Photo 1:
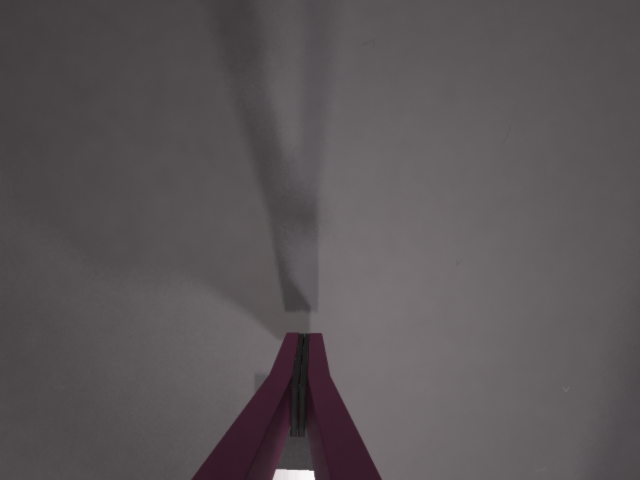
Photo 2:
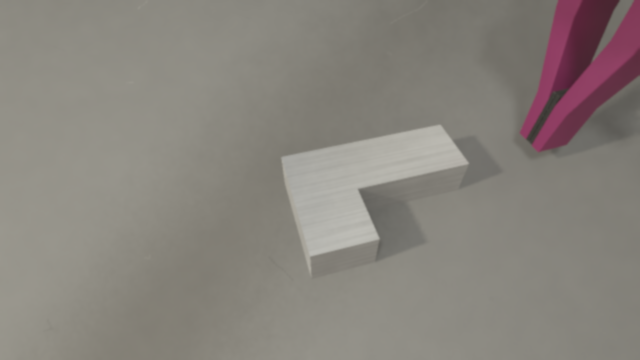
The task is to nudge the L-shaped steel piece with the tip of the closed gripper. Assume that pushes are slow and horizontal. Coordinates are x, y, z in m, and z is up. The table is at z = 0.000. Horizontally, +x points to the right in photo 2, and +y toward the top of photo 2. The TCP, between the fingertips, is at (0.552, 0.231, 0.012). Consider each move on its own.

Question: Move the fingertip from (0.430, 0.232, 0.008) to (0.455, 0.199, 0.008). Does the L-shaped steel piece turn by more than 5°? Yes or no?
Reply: Yes

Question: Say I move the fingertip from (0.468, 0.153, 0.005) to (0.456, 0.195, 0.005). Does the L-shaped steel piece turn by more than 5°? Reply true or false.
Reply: true

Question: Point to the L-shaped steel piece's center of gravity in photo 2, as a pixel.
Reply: (364, 186)

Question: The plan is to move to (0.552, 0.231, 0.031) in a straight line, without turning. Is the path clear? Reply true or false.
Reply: true

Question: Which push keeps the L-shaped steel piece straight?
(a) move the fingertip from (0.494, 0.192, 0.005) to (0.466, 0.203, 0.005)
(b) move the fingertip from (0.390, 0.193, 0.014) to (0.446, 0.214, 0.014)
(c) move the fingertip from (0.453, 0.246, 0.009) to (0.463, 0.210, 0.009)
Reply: (c)

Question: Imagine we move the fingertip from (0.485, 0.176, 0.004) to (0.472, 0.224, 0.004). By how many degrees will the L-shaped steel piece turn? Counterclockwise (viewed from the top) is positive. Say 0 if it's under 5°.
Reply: 33

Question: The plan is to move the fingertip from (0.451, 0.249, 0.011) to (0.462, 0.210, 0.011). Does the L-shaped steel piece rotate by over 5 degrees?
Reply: No.

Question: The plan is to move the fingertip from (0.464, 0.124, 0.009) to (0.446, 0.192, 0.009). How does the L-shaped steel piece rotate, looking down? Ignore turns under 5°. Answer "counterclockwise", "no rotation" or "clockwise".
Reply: clockwise

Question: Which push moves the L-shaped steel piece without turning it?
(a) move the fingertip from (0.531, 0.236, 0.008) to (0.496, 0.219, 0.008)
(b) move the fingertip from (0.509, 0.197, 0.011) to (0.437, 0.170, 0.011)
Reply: (a)

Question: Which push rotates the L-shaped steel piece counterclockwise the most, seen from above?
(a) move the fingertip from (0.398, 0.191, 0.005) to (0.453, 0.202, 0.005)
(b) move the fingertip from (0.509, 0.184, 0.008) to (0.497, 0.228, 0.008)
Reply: (b)

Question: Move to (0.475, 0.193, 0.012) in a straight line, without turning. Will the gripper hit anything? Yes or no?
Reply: Yes
